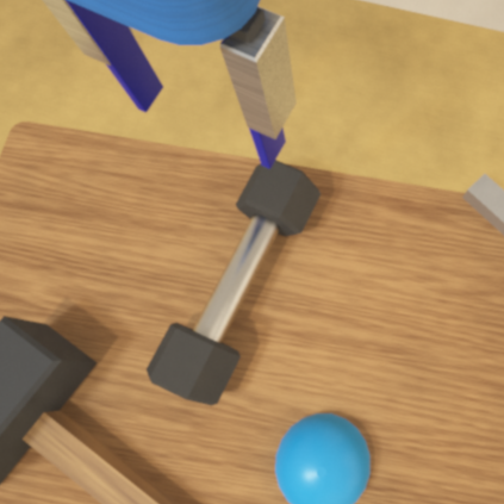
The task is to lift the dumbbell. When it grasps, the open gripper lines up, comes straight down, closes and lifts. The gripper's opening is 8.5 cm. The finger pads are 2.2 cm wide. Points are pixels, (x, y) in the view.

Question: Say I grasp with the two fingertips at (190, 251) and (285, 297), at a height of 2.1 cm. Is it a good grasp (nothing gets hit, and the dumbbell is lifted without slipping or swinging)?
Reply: Yes
